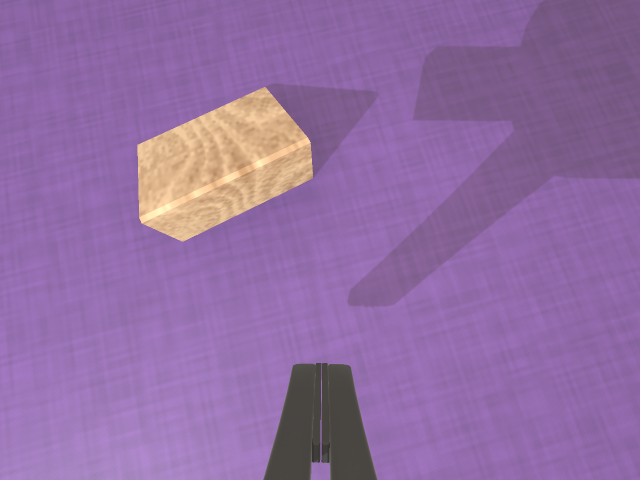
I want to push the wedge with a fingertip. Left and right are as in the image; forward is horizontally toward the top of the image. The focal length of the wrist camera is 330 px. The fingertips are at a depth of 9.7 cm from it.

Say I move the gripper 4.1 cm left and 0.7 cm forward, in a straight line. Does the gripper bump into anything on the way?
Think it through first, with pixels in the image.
Path of the gripper's tip: (321, 369) to (185, 343)
Height above the table: 1.9 cm to 1.9 cm
Nothing is in the way.
Answer: No

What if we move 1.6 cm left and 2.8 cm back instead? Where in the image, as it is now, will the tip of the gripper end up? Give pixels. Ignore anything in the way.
(263, 475)

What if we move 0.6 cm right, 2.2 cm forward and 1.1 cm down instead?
(339, 296)
